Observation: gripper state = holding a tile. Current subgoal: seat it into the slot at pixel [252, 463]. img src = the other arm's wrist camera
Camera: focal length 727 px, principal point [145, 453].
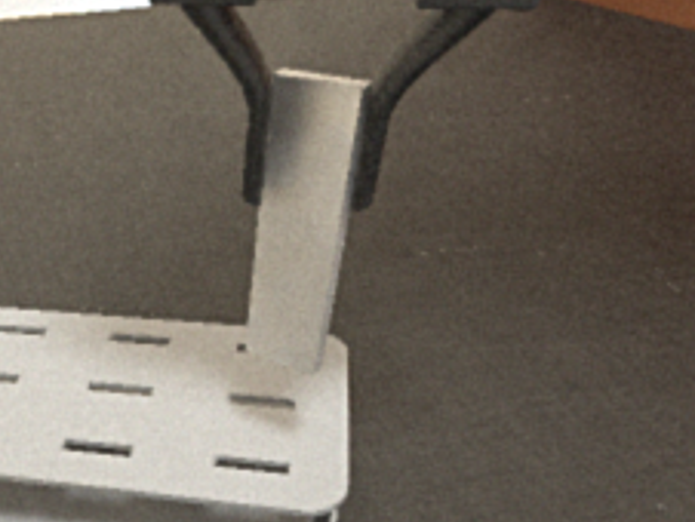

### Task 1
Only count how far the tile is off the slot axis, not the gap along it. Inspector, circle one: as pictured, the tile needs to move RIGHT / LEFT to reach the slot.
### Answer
Left

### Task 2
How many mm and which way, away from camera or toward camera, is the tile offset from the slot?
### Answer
8.0 mm away from the camera.

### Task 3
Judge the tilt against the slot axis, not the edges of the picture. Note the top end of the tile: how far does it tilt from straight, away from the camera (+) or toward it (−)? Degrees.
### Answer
3°

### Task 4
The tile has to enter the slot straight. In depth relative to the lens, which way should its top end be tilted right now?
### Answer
Toward the lens

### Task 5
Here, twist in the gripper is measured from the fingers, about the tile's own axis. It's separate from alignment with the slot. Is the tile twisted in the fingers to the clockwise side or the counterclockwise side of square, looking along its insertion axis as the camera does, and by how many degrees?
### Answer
the clockwise side, 28 degrees

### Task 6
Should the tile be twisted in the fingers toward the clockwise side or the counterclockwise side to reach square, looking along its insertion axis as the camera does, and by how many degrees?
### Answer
the counterclockwise side, 28 degrees

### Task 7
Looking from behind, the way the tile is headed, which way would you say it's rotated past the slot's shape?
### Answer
Clockwise.

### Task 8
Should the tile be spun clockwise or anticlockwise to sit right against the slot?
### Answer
anticlockwise

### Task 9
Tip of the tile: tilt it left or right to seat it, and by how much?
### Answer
Right by 2°

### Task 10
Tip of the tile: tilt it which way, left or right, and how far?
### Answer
2° to the right

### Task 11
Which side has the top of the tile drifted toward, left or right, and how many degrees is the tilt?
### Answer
Right, 2°
